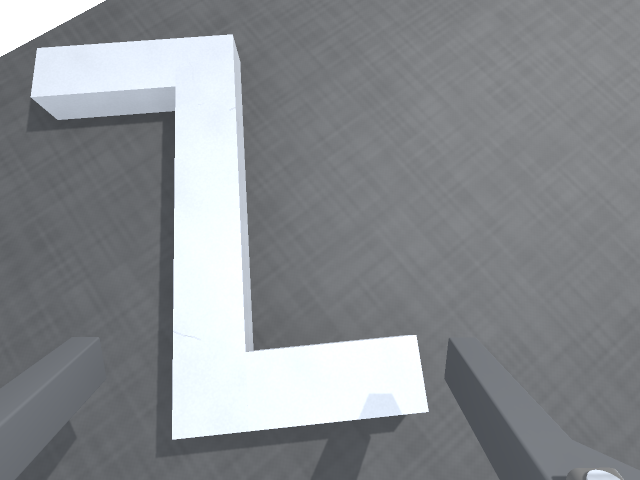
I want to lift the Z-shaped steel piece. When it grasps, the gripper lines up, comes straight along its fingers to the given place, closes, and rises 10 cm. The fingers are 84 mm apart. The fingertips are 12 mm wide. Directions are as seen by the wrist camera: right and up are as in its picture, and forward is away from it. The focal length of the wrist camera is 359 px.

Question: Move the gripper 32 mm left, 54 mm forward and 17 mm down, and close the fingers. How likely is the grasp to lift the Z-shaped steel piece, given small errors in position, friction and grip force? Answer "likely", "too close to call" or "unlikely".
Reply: unlikely

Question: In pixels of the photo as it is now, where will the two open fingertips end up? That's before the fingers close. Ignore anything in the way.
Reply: (104, 357) and (317, 357)

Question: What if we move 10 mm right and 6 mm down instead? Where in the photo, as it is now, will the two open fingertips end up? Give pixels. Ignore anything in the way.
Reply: (145, 383) and (488, 383)
